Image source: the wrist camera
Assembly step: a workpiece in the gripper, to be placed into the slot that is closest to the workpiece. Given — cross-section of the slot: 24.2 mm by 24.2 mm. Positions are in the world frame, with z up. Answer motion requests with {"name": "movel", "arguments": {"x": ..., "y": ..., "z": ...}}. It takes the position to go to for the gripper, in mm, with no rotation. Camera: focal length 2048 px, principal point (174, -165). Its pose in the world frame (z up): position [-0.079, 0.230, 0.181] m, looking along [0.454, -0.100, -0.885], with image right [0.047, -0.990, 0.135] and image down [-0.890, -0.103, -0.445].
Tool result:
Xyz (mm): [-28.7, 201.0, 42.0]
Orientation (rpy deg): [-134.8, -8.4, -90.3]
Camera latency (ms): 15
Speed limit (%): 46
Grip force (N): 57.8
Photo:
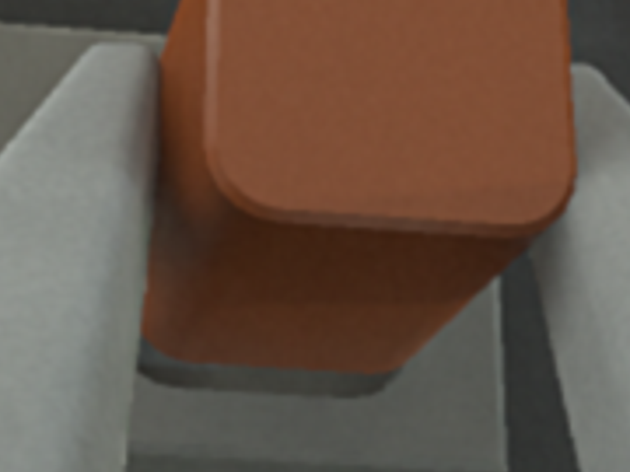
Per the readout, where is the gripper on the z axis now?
42.0 mm
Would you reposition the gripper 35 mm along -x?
{"name": "movel", "arguments": {"x": -63.7, "y": 201.0, "z": 42.0}}
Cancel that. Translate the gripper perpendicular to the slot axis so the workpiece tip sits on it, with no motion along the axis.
{"name": "movel", "arguments": {"x": -28.6, "y": 201.0, "z": 42.0}}
